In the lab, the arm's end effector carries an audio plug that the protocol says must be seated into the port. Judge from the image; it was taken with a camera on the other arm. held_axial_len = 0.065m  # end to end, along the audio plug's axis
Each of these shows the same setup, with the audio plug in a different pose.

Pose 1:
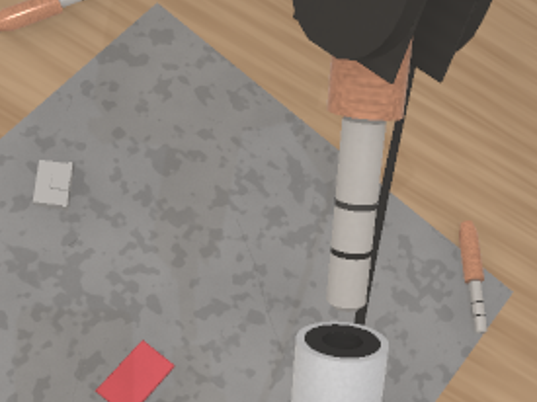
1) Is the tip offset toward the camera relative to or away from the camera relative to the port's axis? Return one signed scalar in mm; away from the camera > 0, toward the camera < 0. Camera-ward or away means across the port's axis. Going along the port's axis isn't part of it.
0
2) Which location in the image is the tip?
(345, 306)
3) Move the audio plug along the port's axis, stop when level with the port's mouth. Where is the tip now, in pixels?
(342, 340)
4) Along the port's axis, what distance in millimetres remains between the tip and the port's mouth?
6 mm

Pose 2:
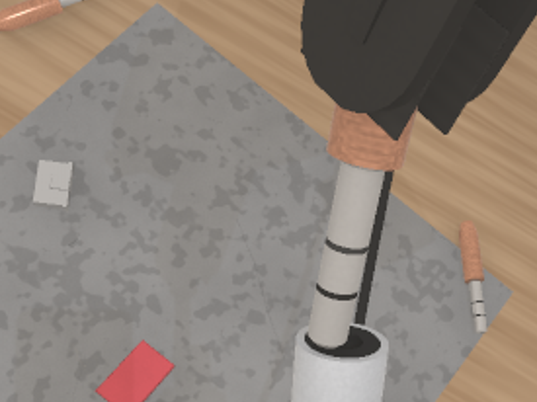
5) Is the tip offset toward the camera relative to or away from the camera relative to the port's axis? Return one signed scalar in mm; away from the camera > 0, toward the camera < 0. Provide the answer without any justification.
-4
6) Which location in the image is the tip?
(326, 340)
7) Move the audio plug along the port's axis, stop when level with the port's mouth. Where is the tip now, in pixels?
(325, 348)
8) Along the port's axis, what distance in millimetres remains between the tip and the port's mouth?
1 mm

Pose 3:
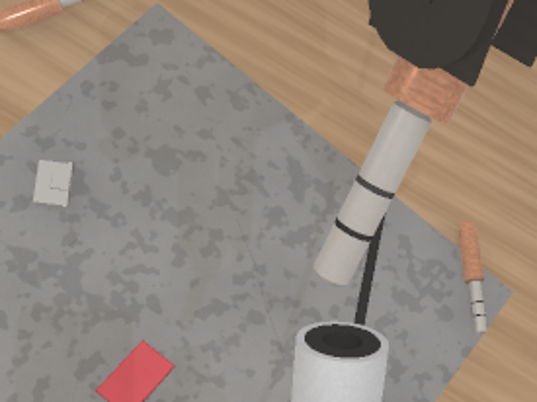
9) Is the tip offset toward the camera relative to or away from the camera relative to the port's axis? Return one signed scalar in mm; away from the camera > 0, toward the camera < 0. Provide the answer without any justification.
3
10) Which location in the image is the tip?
(328, 279)
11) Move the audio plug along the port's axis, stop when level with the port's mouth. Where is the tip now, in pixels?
(323, 331)
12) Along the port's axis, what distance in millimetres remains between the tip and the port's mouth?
9 mm

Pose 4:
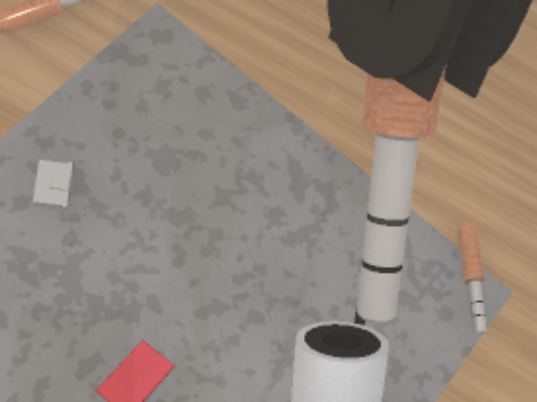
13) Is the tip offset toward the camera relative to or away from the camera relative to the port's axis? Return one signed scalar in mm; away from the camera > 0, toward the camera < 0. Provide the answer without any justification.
1
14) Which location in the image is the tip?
(375, 318)
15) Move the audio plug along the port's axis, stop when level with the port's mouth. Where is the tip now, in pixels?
(372, 341)
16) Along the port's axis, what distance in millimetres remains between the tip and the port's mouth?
4 mm

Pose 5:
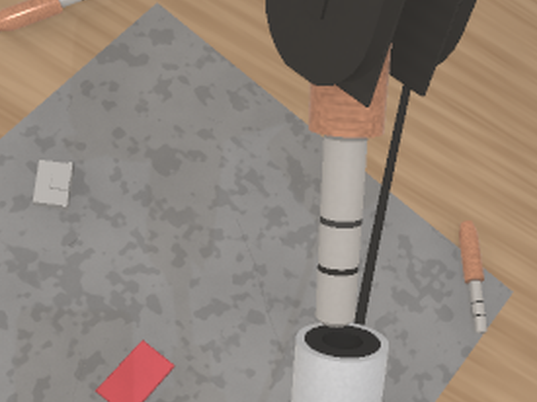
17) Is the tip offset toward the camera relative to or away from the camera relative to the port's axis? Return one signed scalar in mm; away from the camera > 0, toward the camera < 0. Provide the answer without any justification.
-1
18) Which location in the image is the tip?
(335, 321)
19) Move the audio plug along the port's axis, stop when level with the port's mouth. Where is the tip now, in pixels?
(333, 341)
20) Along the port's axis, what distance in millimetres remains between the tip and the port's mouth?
4 mm

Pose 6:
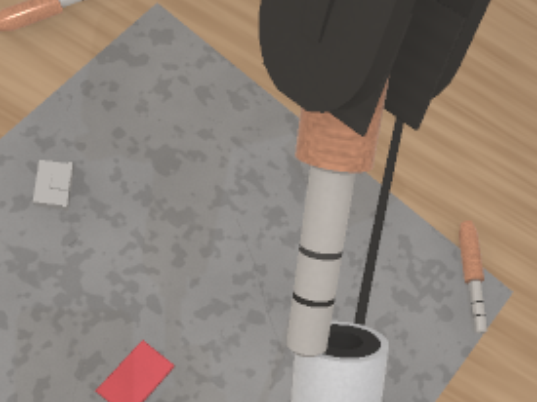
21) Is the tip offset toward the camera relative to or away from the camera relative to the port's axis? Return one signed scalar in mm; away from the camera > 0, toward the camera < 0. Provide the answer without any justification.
-6
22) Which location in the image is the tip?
(305, 350)
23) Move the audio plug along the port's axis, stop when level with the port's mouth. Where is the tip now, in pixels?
(305, 352)
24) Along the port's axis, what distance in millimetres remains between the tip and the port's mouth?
0 mm

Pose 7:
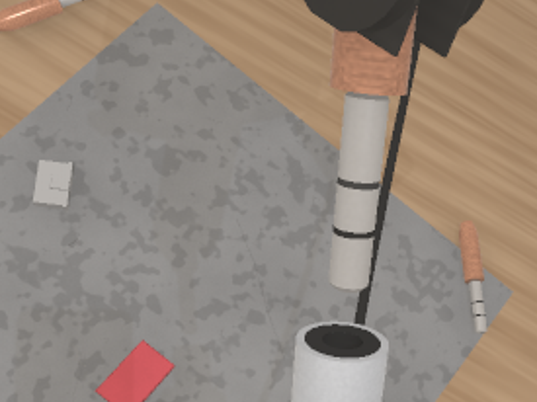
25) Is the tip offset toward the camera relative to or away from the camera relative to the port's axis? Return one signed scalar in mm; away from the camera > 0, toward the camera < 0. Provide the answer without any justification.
0
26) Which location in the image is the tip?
(348, 287)
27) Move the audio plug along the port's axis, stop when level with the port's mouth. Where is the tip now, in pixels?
(342, 340)
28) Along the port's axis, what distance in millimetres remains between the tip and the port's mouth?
9 mm
